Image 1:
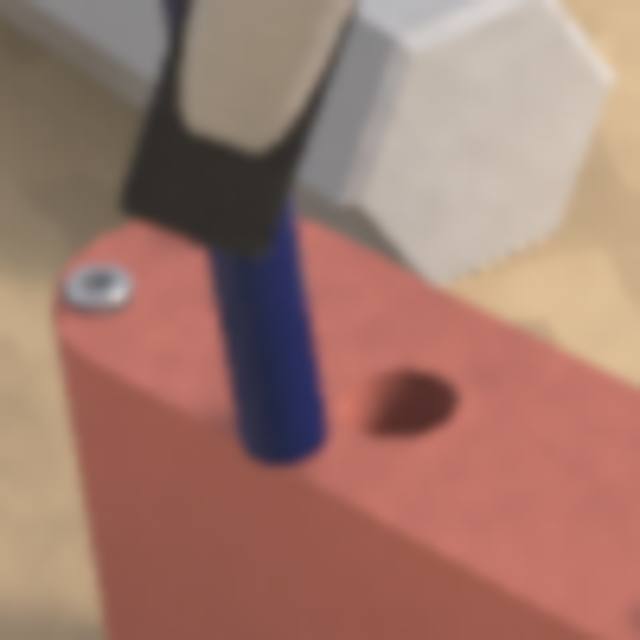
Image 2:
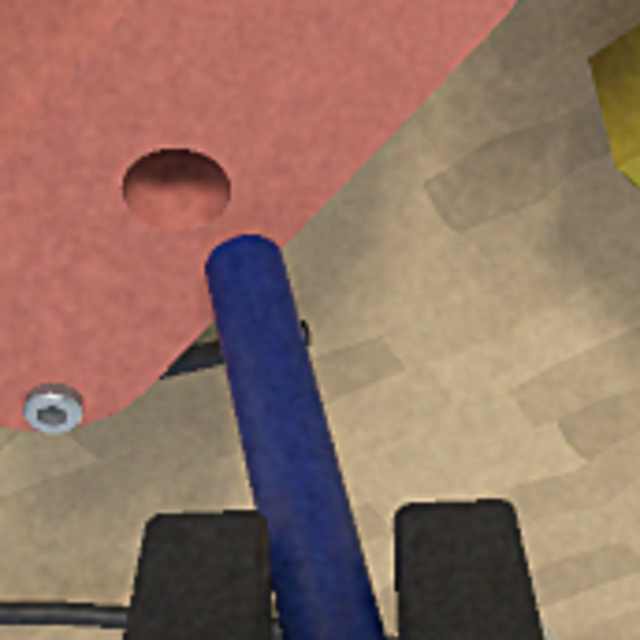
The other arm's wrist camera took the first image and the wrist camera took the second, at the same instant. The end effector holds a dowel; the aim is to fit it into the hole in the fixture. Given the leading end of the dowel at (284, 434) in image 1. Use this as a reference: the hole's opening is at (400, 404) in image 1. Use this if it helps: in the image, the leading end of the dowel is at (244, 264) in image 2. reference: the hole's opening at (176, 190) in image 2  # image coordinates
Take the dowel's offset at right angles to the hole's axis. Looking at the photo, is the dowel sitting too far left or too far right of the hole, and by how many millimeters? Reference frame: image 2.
Too far right, 5.2 mm
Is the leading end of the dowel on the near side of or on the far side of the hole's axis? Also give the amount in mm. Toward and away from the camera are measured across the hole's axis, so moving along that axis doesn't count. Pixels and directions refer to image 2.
Far side, 6.4 mm
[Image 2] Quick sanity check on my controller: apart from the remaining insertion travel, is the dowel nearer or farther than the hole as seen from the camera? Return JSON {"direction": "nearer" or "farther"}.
{"direction": "farther"}
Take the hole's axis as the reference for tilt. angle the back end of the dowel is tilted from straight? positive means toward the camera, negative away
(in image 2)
+2°
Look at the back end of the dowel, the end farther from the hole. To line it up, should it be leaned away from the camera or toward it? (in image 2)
Away
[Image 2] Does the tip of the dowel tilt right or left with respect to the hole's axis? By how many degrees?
Left, 11 deg
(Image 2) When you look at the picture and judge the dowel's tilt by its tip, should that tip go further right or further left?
The tip should go further right.
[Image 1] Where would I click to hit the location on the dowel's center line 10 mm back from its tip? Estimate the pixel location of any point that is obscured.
(266, 325)
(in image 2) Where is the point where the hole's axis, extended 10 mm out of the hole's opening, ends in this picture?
(167, 290)
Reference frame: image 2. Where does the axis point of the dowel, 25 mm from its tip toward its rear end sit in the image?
(310, 541)
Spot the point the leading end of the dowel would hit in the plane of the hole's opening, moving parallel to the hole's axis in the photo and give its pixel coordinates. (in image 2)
(244, 257)
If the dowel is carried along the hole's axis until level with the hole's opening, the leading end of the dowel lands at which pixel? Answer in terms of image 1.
(285, 442)
